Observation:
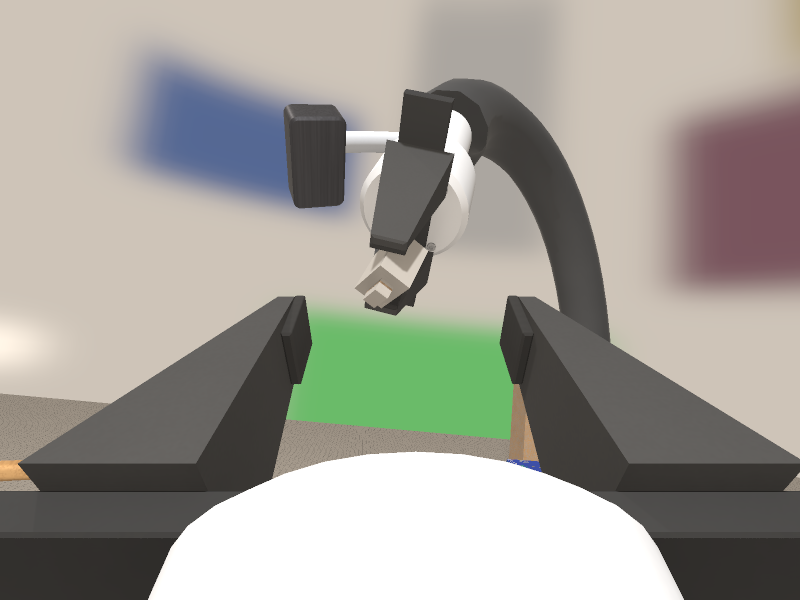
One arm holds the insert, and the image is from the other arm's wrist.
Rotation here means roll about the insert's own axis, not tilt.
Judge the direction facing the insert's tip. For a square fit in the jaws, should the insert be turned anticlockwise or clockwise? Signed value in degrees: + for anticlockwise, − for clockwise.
+31
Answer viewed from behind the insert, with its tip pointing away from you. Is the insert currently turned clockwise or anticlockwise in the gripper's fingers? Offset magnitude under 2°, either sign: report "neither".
anticlockwise
